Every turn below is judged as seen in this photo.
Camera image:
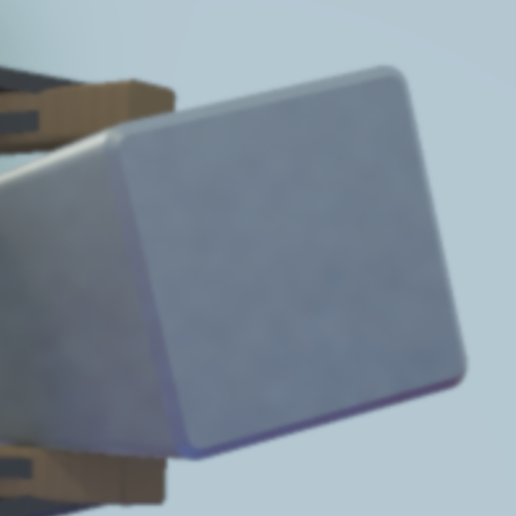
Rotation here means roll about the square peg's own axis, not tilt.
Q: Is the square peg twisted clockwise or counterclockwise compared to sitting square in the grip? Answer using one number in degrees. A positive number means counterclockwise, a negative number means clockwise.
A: 16
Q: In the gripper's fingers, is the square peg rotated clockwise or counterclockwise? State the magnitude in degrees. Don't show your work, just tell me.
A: 16° counterclockwise
